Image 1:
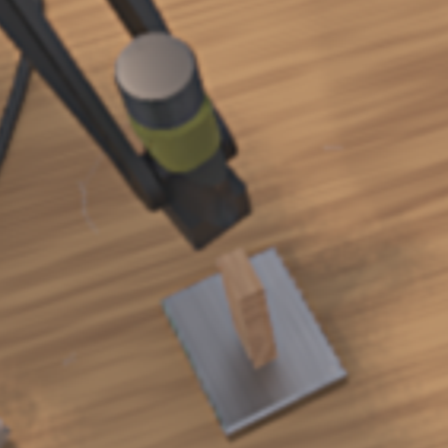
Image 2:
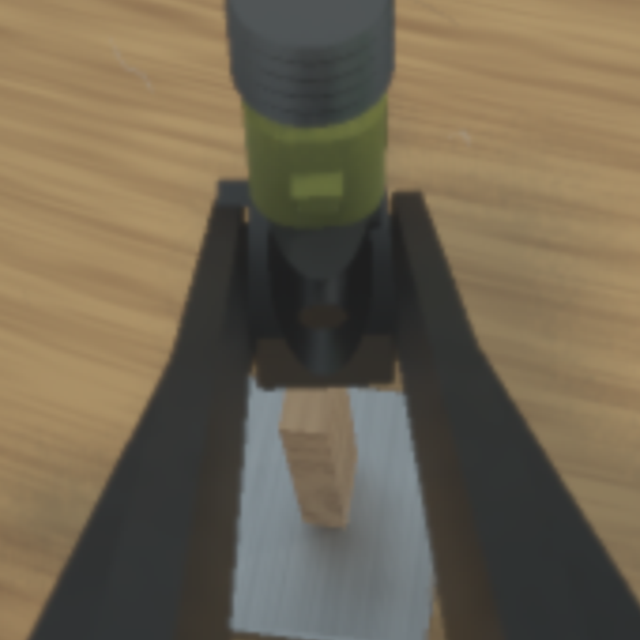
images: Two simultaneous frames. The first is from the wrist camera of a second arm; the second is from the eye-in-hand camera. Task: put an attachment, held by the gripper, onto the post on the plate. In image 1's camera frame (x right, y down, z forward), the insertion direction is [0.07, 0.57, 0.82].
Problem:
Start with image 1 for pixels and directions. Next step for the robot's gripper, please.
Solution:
Tilt the attachment's top 5° away from the camera, pivoting on its leading end. Roll it 11° clockwise, as seen from its top. Move the attachment 5 mm right and 3 mm towards the camera. Then guide it straight on.
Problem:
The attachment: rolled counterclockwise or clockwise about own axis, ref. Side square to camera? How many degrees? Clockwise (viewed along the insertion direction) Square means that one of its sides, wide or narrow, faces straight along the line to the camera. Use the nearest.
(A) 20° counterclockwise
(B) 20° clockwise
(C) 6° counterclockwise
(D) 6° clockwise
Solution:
A
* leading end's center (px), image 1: (197, 199)
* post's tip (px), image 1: (240, 273)
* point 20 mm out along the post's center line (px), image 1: (229, 228)
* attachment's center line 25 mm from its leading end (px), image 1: (178, 140)
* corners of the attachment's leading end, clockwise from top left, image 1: (140, 185), (197, 146), (255, 212), (197, 254)
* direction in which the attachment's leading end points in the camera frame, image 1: [0.07, 0.49, 0.87]
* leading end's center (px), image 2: (322, 309)
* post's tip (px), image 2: (310, 389)
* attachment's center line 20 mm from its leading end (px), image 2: (318, 204)
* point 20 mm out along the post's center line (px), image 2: (296, 320)
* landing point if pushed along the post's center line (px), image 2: (340, 417)
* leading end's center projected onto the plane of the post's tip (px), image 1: (216, 269)
